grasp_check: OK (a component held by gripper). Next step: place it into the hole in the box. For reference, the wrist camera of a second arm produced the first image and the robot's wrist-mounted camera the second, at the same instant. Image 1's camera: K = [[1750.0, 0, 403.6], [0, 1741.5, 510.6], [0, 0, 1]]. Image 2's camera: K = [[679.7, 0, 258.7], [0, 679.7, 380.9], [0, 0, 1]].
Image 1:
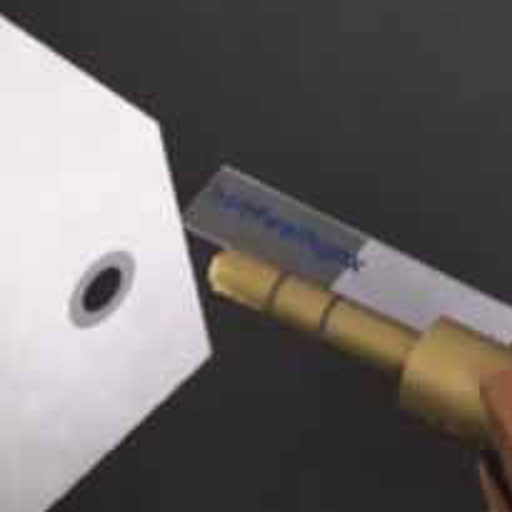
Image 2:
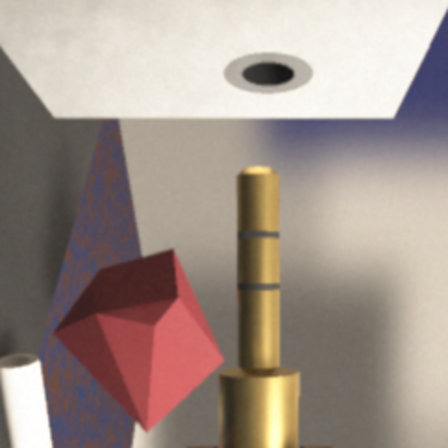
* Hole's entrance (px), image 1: [102, 289]
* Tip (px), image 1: [220, 264]
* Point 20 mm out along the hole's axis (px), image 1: [218, 374]
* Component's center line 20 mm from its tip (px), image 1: [354, 328]
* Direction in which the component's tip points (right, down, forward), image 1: [-0.86, -0.44, 0.27]
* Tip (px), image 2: [257, 169]
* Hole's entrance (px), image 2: [268, 74]
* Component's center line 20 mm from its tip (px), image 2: [258, 306]
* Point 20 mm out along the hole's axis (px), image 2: [268, 230]
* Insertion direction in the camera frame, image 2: [0.00, -1.00, 0.01]
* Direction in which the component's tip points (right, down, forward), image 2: [0.00, -0.99, -0.16]
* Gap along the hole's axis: 8.1 mm
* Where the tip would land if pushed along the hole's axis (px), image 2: [257, 114]
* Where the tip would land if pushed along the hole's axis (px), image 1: [174, 232]
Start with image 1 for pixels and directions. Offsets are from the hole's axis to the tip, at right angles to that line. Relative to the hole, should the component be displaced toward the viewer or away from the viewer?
Toward the viewer
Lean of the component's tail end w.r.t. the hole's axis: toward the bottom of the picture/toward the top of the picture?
Up
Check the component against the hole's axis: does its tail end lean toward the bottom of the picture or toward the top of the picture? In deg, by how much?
9° up
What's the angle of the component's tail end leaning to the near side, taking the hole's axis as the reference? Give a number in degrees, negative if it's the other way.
-4
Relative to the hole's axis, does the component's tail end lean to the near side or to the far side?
Far side
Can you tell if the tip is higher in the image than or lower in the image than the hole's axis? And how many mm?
11.3 mm higher
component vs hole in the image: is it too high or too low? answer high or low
high
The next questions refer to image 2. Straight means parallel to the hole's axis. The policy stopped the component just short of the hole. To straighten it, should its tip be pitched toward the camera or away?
Its tip should be pitched away from the camera.
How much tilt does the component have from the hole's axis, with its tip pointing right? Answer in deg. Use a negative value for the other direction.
0
